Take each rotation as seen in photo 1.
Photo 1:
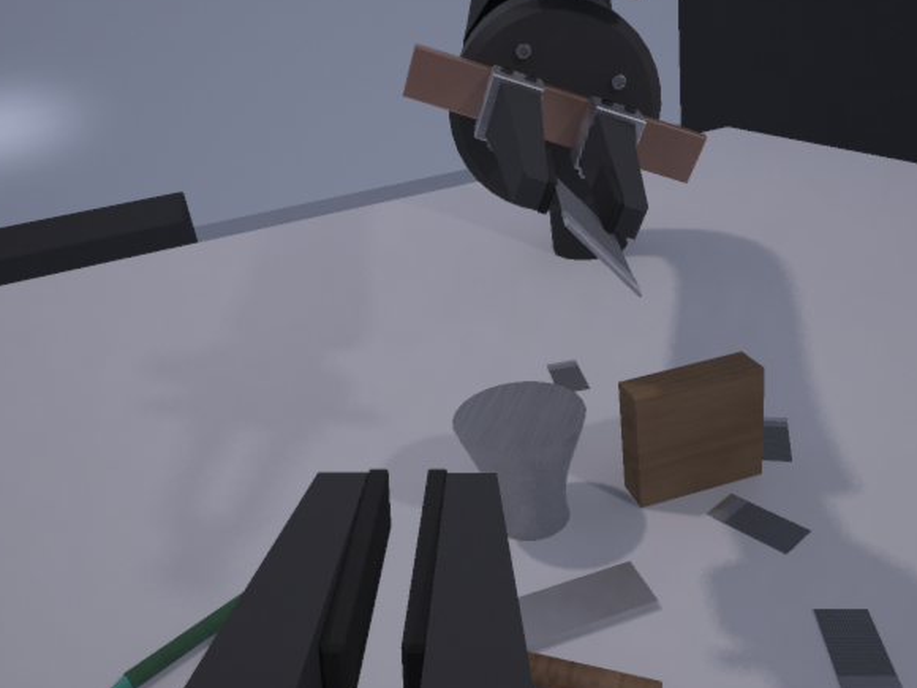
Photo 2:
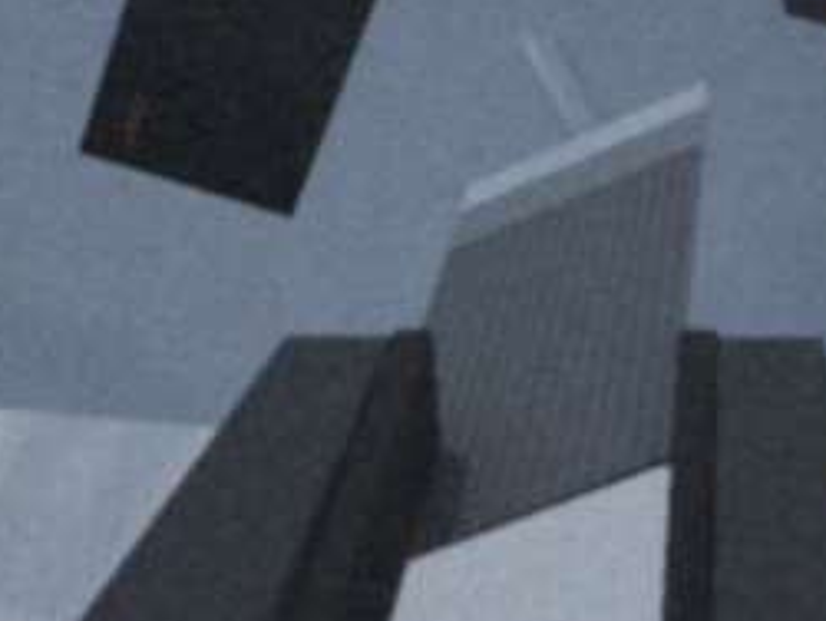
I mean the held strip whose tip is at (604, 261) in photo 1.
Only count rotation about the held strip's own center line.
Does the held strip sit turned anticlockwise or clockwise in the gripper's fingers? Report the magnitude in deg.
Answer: 27 degrees clockwise
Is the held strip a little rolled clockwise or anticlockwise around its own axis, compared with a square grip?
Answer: Clockwise
